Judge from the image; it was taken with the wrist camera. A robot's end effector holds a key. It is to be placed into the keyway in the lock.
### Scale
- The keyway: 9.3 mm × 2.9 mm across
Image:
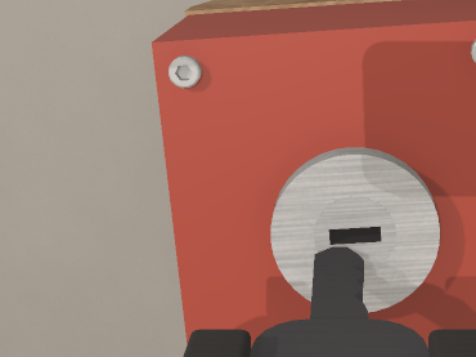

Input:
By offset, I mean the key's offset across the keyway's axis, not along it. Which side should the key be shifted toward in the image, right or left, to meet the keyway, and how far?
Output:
Right, 2.8 mm

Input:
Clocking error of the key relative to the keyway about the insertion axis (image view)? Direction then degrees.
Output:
CW 4.0 deg

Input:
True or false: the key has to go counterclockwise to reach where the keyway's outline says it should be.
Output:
True.

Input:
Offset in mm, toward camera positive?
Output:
-3.3 mm

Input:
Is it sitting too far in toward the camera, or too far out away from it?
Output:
Too far out away from it

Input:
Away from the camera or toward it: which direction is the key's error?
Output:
Away from the camera.
